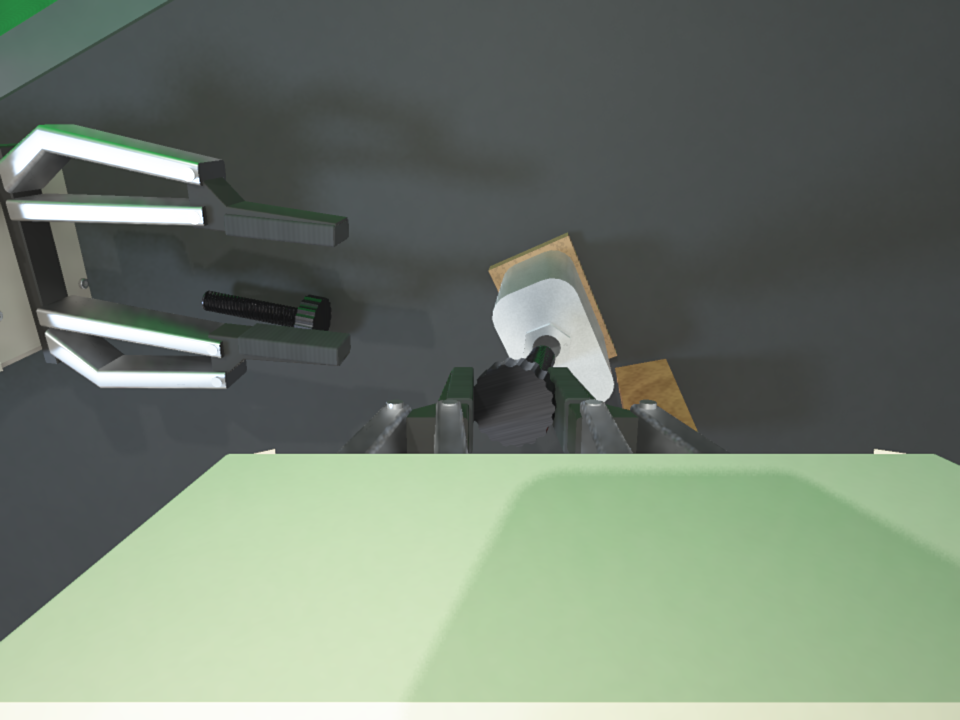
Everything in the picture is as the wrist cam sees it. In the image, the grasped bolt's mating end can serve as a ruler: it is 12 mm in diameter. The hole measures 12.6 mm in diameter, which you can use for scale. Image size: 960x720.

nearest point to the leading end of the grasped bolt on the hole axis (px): (546, 350)
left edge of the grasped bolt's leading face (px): (530, 356)
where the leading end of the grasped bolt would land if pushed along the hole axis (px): (542, 355)
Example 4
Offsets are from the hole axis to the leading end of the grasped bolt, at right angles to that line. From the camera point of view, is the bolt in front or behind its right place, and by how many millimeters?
Behind, 3.6 mm
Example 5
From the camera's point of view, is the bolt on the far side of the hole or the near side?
The far side
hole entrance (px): (546, 347)
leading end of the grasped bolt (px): (542, 357)
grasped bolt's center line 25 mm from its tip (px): (533, 372)
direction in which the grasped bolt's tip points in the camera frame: [0.27, -0.24, 0.93]
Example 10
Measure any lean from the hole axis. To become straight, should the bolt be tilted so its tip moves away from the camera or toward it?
It should be tilted so its tip moves toward the camera.
